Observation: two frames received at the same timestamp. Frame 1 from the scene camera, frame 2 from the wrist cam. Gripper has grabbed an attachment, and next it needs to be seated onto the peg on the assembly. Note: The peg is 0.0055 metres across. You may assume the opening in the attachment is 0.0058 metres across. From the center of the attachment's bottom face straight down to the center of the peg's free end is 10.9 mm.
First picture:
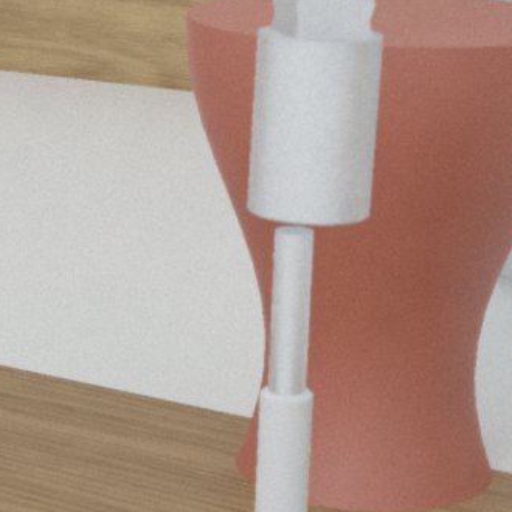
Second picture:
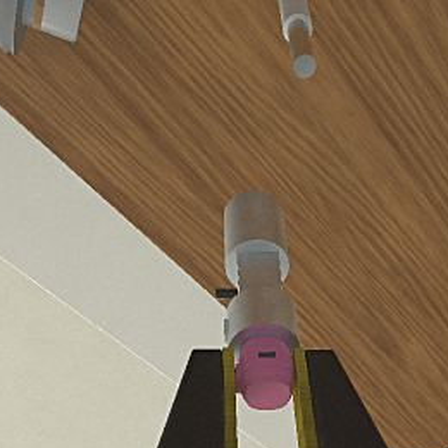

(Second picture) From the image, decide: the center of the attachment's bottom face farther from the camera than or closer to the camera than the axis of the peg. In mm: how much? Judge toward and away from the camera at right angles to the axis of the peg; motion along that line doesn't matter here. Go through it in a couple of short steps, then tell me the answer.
The second picture: leading end at [253, 216], peg at [304, 66]
The first picture: leading end at [308, 212], peg at [294, 230]
Let g be the gap along the axis, d the offset away from the second picture's camera, and s the offset to the right in the second picture
s ≈ -16.4 mm
In the second picture it looks 31.5 mm out along the axis: 0.36 g + 0.92 d + 0.11 s = 31.5
In the first picture it looks 2.4 mm out along the axis: 0.97 g - 0.2 d + 0.12 s = 2.4
Solving: g = 11.1 mm, d = 31.9 mm
So: farther, 31.9 mm
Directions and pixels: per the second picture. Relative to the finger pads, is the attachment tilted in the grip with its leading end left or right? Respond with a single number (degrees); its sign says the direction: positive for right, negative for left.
0
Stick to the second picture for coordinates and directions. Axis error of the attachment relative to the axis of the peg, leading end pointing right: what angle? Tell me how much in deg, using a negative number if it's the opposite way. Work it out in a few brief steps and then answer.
Leading end at [253, 216]
50 mm back along its center line: [263, 342]
If it were straight, that would be at [258, 342]
The difference has a component of 4.7 px right
At about 4.71 px/mm, that's 4.7 / 4.71 = 1.0 mm
Its tail end leans asin(1.0 / 50) = 1° that way, so its leading end points left
So: -1
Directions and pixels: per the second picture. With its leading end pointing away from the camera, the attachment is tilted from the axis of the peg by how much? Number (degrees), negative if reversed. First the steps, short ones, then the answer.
If it were straight, the attachment would be seen about 31° from end-on
It's seen about 31° from end-on
Its tail end leans 31 - 31 = 0°
So: 0
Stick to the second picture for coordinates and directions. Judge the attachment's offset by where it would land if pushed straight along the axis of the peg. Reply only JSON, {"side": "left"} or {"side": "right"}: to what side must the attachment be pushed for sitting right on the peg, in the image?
{"side": "right"}
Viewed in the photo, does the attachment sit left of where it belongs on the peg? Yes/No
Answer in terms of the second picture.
Yes
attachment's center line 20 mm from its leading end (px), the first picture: [319, 54]
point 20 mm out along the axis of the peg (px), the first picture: [300, 92]
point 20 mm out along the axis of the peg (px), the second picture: [311, 102]
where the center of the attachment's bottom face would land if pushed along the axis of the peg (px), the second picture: [252, 194]
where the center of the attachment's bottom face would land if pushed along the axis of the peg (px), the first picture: [303, 295]
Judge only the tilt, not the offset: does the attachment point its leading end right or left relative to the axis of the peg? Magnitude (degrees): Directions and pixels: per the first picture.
left, 1°
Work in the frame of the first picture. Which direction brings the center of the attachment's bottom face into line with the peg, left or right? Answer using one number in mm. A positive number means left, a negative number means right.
+1.7
